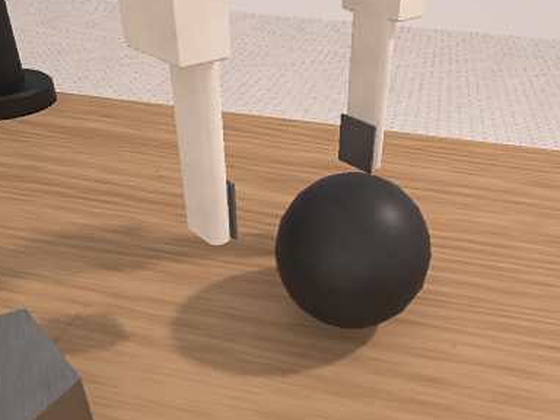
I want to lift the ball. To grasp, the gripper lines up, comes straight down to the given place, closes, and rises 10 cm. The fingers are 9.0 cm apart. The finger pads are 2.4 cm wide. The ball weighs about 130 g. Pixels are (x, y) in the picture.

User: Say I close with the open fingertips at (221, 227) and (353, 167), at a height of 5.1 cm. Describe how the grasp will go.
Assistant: It slips out as the fingers close.
